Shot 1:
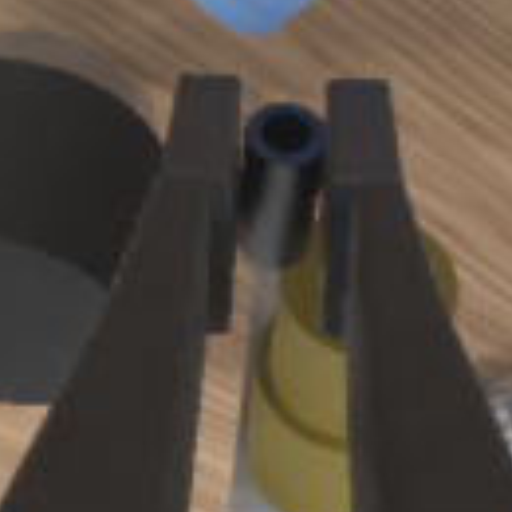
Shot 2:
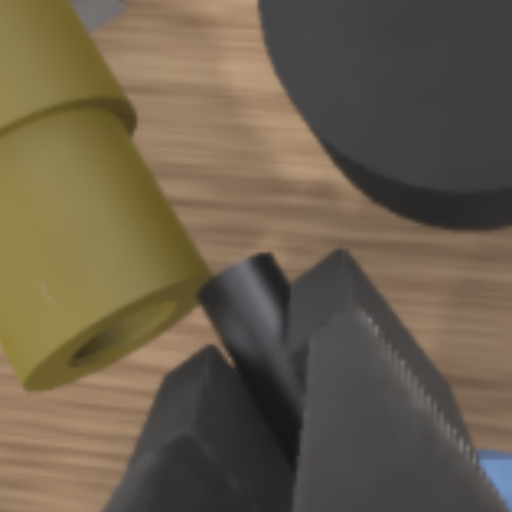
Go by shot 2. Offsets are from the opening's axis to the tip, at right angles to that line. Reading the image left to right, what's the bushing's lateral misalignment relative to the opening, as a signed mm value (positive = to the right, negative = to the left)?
+13 mm
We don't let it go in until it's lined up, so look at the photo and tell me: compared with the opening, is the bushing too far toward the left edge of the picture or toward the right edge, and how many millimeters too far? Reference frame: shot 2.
Toward the right edge, 13 mm
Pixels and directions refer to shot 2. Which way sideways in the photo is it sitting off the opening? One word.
right
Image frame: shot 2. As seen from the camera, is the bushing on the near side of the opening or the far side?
far
